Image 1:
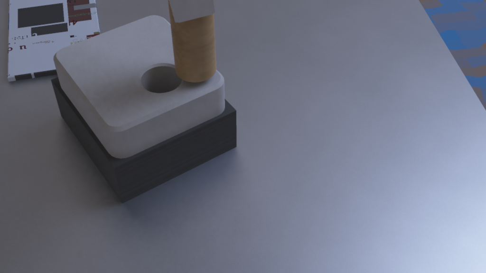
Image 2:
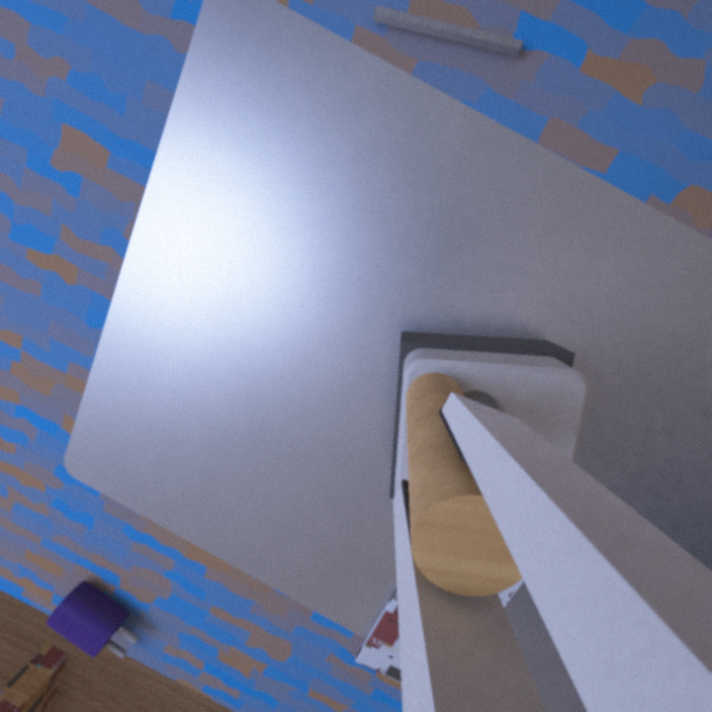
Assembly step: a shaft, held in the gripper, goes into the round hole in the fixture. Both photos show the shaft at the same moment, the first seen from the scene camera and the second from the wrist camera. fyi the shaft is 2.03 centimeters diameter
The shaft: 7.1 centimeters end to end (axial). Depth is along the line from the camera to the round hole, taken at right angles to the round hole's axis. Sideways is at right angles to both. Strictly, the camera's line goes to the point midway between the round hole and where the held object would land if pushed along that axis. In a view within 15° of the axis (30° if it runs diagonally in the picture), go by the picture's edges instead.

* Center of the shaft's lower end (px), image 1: (195, 68)
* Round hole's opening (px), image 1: (161, 77)
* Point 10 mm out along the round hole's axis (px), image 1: (159, 62)
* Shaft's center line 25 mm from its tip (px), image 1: (192, 27)
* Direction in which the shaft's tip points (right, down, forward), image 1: [0.00, 0.69, 0.72]
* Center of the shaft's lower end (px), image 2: (433, 398)
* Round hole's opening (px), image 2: (473, 417)
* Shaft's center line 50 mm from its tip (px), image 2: (453, 477)
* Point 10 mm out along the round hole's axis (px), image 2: (479, 429)
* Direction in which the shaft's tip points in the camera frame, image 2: [0.13, -0.24, 0.96]
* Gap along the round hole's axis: 3 mm
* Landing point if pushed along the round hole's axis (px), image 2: (432, 395)
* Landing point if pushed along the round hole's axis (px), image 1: (196, 74)
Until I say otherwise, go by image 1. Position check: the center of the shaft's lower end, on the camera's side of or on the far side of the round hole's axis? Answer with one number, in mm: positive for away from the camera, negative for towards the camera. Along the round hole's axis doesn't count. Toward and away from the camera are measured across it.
0
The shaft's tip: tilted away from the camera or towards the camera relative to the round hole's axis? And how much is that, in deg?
0°
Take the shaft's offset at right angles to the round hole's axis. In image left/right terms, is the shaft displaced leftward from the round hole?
No
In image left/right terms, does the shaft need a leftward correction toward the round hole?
Yes
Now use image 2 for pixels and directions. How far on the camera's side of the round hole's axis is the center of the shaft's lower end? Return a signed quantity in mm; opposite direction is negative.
13
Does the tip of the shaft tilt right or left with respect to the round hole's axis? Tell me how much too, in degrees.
0°
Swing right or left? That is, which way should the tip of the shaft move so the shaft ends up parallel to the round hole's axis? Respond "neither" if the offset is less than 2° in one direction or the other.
neither
